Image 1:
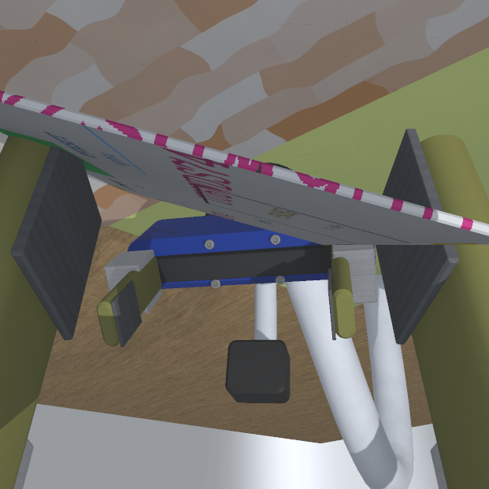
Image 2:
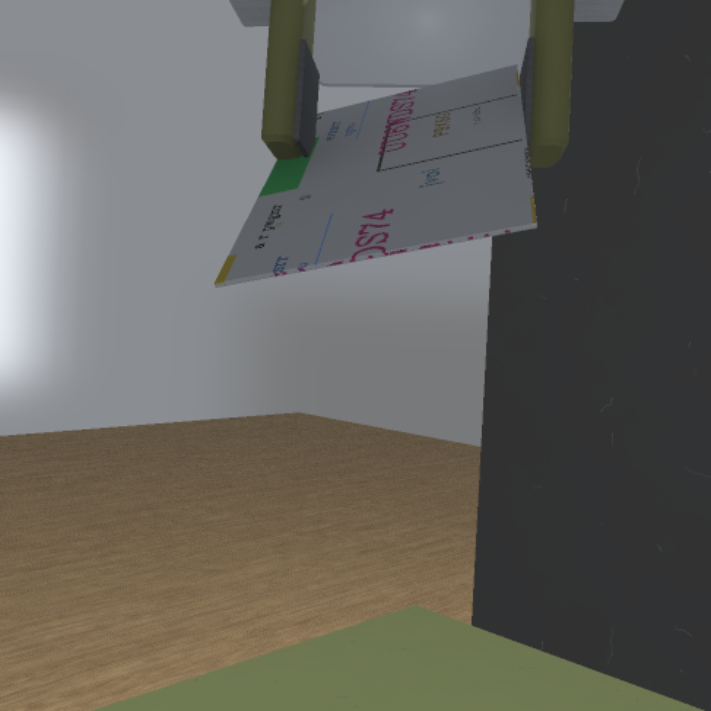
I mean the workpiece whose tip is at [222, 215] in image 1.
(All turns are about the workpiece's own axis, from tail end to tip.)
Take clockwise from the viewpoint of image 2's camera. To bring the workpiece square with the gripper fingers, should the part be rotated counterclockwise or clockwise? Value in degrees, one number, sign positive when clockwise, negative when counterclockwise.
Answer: 14
